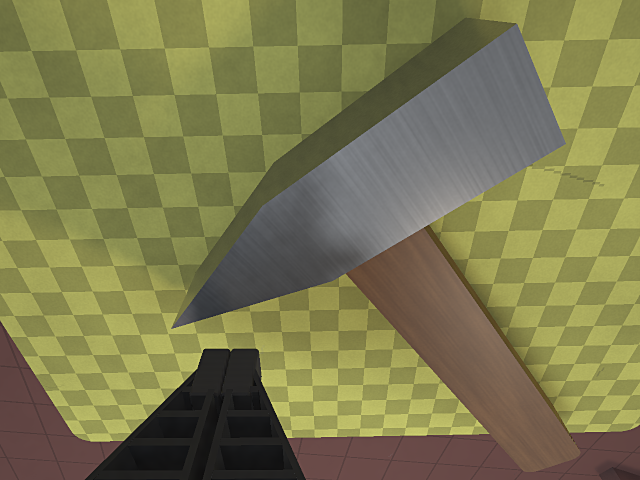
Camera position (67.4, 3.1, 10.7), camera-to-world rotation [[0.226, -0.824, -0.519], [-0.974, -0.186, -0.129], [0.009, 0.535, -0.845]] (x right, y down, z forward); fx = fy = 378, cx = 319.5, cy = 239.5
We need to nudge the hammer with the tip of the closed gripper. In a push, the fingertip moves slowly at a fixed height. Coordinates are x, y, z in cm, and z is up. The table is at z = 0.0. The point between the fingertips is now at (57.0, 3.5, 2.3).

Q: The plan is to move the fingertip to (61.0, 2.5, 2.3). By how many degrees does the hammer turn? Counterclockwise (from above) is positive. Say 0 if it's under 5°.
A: -13
